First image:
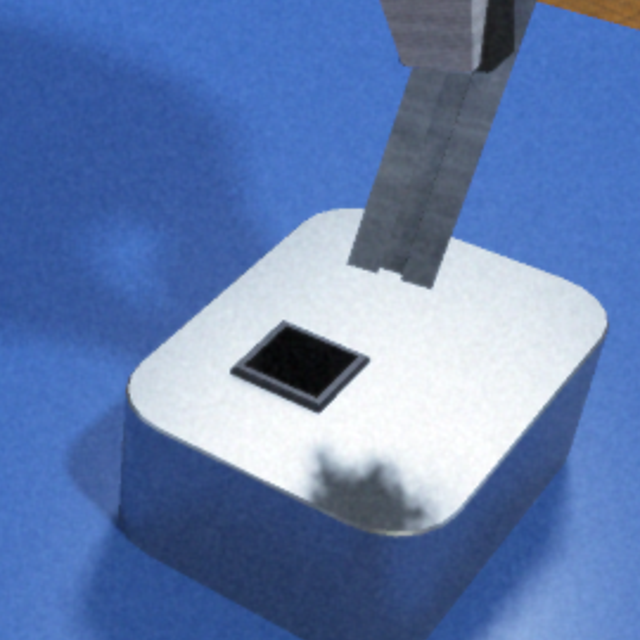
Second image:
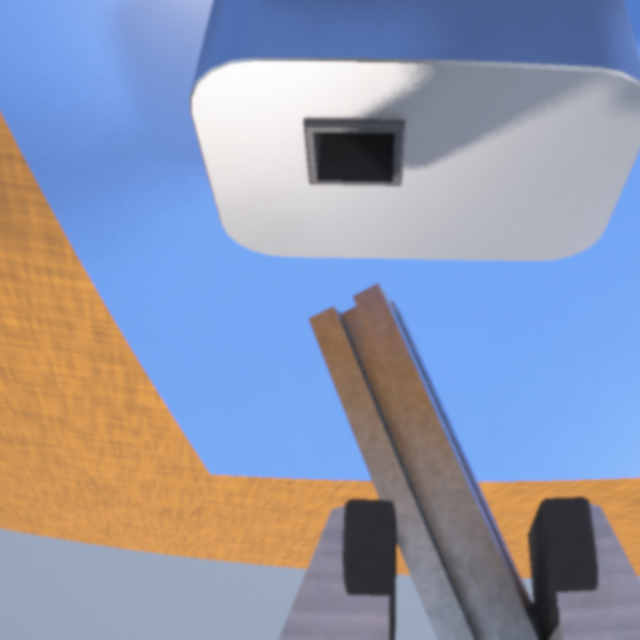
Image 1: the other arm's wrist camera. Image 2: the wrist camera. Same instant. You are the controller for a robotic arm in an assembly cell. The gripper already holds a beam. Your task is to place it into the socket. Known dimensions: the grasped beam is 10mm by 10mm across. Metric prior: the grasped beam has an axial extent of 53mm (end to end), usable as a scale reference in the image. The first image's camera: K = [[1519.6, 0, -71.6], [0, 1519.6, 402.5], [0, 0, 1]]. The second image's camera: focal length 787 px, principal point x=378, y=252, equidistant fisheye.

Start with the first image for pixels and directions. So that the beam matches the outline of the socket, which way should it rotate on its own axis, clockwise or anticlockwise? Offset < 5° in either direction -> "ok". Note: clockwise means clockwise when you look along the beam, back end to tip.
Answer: clockwise
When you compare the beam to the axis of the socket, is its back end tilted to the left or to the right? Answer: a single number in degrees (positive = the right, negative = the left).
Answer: 9
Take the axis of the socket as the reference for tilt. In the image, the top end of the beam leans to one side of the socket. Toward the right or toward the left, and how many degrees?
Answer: Toward the right, 9°
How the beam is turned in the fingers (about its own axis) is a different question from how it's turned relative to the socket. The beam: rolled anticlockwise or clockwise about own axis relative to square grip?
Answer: anticlockwise
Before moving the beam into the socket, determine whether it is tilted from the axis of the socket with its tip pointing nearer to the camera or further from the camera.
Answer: nearer
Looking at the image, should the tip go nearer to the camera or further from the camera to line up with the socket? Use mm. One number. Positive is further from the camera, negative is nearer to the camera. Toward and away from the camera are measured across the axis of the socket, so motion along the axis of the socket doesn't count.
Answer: 3.2
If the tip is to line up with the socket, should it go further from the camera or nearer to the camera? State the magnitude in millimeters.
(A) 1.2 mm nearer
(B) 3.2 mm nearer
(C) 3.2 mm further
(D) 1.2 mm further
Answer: C
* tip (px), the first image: x=391, y=267
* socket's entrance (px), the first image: x=301, y=360
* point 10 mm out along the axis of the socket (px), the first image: x=310, y=298
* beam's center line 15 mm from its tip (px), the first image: x=434, y=145
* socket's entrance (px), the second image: x=354, y=158
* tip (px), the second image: x=355, y=314
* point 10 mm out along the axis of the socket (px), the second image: x=352, y=219
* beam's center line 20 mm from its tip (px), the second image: x=413, y=450
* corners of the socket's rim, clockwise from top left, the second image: x=312, y=131, x=395, y=133, x=393, y=182, x=317, y=181
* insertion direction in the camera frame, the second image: [0.02, -0.85, 0.53]
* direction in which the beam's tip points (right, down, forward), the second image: [-0.36, -0.79, 0.49]
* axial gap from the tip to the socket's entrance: 18.5 mm
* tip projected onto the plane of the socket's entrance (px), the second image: x=359, y=199
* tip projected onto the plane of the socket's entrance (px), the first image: x=368, y=387
